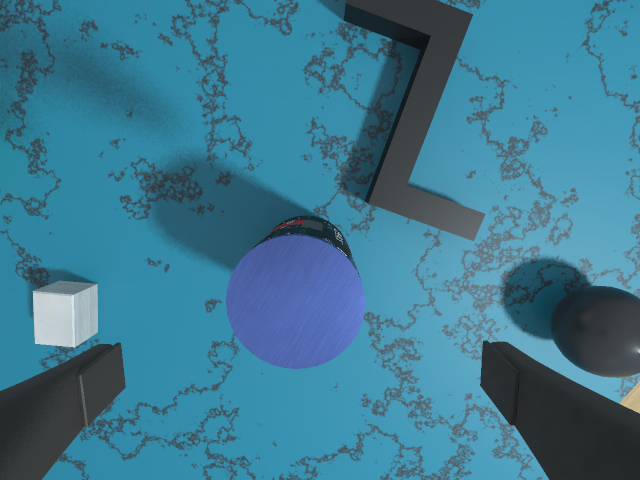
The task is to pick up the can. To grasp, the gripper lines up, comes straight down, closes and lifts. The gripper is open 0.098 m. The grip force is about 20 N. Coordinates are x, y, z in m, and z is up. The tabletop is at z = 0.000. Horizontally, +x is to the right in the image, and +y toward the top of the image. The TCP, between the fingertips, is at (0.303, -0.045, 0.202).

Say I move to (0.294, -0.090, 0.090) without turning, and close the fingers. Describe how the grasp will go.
It slips out as the fingers close.

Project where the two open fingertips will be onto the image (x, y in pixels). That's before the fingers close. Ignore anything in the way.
(217, 341) and (380, 340)

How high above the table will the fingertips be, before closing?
0.090 m

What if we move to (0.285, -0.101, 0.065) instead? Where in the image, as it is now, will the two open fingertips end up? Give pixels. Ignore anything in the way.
(214, 341) and (360, 340)

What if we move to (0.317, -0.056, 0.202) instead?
(174, 404) and (525, 403)

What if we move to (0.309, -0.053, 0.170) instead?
(189, 343) and (458, 341)

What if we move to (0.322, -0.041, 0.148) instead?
(237, 294) and (473, 292)

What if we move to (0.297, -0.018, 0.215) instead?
(55, 285) and (487, 281)

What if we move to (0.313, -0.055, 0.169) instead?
(201, 346) and (469, 345)
